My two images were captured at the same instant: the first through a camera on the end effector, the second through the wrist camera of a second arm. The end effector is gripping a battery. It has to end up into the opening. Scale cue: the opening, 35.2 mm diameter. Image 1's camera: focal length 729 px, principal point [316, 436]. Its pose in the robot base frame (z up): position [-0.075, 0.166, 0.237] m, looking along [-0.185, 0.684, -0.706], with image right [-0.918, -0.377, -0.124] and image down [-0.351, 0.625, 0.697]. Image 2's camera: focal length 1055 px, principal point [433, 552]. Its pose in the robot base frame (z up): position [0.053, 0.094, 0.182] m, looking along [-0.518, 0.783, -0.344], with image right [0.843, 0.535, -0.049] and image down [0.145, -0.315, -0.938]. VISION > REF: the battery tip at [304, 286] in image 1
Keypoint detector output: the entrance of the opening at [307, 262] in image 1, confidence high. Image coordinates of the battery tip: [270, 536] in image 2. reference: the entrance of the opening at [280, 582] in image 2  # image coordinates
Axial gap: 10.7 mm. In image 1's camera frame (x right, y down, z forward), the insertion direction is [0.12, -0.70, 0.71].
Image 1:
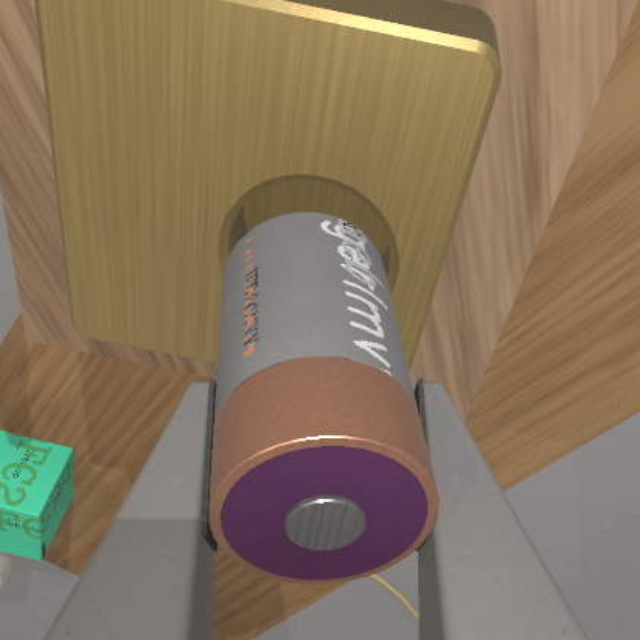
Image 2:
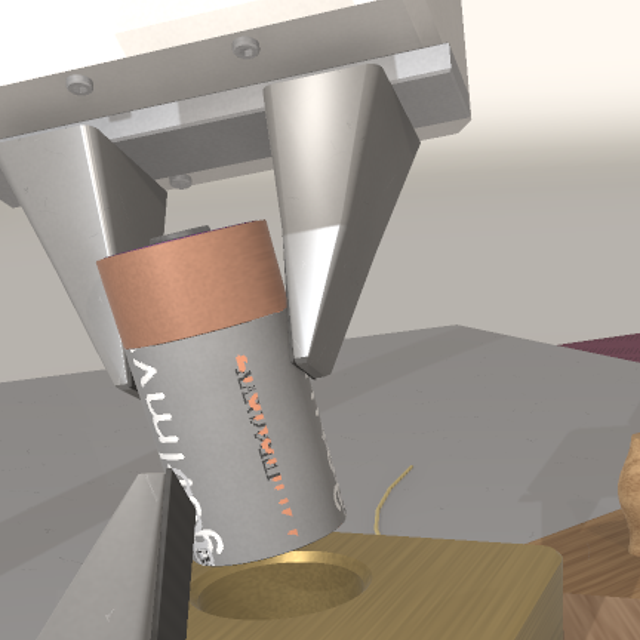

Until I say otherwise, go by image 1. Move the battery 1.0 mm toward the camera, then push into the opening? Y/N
No. That move goes the wrong way. Tilt the battery's back end 10° left and 3° away from the camera, pivoting on its tip. Move the battery 1.0 mm away from the camera. Then guide it straight in.
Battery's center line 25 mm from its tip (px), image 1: [311, 363]
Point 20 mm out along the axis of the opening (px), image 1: [293, 316]
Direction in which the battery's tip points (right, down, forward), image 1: [-0.06, -0.70, 0.71]
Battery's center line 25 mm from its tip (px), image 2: [235, 420]
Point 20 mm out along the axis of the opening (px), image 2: [270, 492]
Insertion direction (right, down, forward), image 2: [0.05, 0.94, 0.34]
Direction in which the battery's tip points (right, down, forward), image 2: [0.23, 0.92, 0.31]
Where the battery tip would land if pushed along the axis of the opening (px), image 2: [275, 584]
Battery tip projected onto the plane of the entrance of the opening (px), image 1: [311, 258]
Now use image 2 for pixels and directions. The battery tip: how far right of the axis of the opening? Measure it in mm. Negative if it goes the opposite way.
-1.0
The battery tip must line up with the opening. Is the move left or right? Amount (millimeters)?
Right, 1.0 mm
